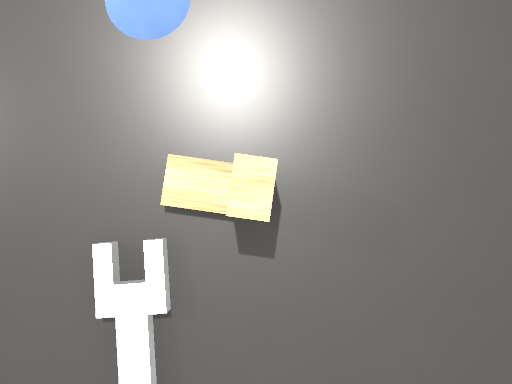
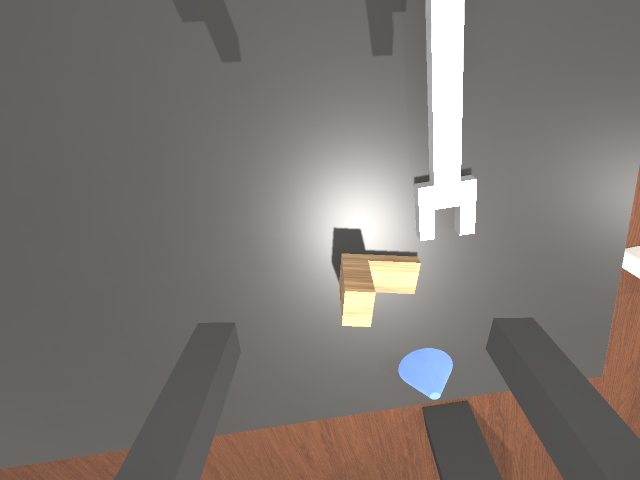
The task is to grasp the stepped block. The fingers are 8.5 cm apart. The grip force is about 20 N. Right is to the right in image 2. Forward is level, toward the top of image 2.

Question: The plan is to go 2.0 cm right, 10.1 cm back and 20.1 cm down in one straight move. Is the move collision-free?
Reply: No
